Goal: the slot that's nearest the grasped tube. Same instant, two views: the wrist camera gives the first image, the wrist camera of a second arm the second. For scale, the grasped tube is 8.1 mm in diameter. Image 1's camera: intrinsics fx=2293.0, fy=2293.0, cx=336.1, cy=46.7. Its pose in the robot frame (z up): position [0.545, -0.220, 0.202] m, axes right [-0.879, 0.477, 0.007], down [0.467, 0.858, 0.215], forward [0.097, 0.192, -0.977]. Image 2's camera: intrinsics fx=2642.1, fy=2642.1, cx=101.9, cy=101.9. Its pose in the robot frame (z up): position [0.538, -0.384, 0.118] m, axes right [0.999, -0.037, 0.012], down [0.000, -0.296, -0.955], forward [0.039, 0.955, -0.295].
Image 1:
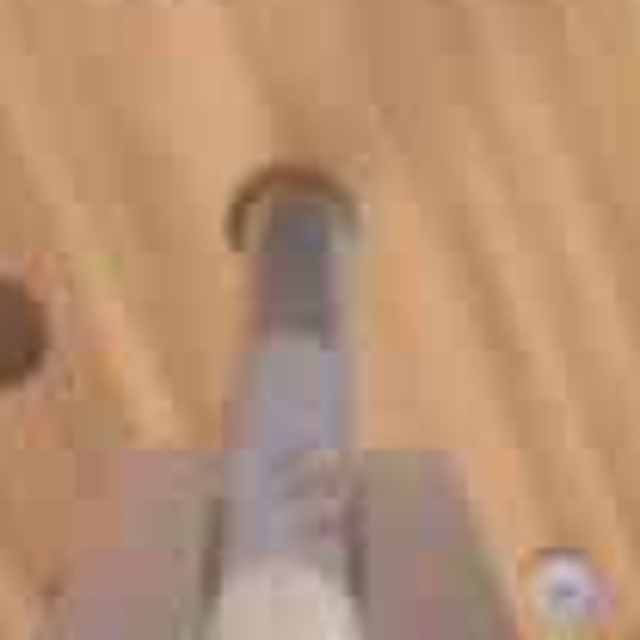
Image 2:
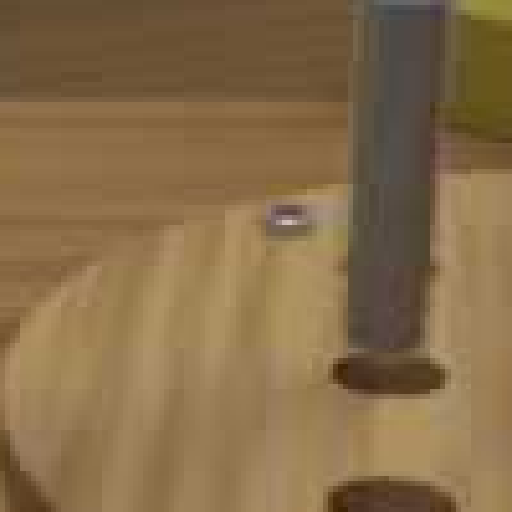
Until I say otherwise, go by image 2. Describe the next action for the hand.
It's lined up and straight, so push it straight in.
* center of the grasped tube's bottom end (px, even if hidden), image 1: (297, 232)
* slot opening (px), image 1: (289, 223)
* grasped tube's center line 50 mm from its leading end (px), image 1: (286, 522)
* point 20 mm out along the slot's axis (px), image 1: (285, 306)
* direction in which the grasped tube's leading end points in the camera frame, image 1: [0.00, -0.25, 0.97]
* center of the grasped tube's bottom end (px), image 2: (383, 349)
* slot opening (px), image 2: (389, 374)
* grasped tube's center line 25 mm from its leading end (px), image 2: (401, 68)
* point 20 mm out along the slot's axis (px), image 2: (399, 153)
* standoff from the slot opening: 2 mm
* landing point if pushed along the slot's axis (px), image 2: (382, 372)
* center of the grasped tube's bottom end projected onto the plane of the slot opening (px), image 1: (297, 224)
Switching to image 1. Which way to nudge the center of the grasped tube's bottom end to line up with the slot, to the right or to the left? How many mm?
left, 1 mm
